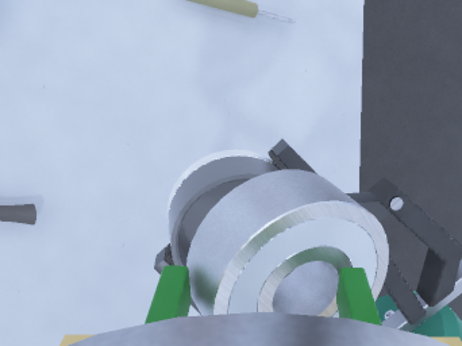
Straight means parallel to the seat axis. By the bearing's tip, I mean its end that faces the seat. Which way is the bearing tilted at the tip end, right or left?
Left
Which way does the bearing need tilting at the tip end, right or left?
Right
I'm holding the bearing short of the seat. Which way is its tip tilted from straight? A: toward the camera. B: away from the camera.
A
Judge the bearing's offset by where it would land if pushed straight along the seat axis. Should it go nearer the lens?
No
